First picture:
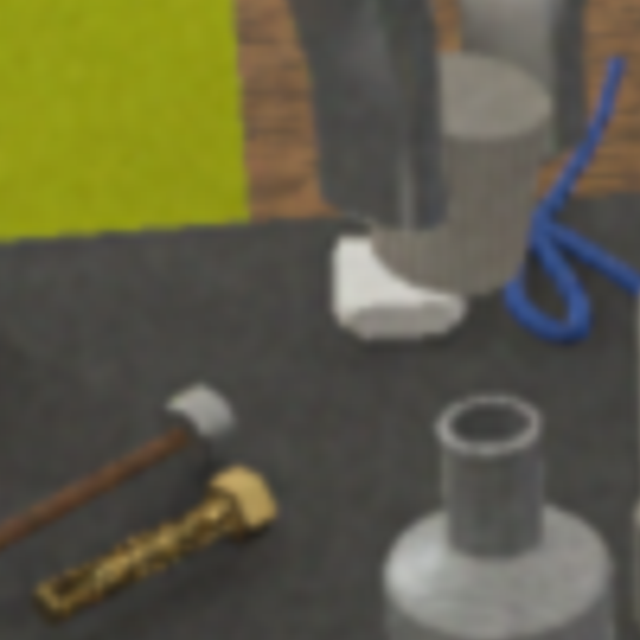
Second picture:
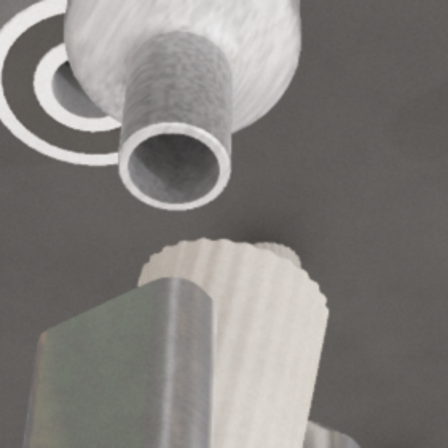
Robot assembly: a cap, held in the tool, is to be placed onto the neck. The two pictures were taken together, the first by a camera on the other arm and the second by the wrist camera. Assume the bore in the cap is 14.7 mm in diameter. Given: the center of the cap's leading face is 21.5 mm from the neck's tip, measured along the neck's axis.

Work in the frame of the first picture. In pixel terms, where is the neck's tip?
[489, 423]

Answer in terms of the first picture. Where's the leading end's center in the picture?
[447, 249]

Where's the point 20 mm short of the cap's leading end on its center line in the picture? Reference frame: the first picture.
[466, 112]

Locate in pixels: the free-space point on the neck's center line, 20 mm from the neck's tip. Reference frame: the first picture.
[482, 282]

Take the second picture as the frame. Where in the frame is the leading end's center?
[233, 300]

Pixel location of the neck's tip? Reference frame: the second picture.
[173, 169]

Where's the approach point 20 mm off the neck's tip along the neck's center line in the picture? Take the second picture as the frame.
[164, 303]

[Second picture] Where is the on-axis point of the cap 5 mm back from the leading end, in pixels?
[223, 341]

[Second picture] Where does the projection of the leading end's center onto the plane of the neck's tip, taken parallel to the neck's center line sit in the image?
[236, 154]

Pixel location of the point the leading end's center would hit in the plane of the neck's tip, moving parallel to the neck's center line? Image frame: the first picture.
[456, 398]

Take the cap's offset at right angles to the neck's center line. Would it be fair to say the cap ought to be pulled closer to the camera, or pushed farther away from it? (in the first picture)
pulled

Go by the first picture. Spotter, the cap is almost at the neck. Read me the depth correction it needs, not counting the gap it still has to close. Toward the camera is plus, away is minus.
+6.3 mm

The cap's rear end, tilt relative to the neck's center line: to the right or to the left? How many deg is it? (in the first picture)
Right, 10 degrees

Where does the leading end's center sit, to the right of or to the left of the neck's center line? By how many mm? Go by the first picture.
Left, 4.0 mm

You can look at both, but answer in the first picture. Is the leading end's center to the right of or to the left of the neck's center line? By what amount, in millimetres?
Left, 4.0 mm

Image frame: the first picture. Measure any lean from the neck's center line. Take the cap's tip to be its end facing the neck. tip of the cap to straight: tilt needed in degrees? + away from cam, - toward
-9°

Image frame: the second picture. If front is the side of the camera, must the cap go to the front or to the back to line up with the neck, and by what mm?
To the back, 2.7 mm.

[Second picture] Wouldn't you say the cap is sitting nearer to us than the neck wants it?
Yes
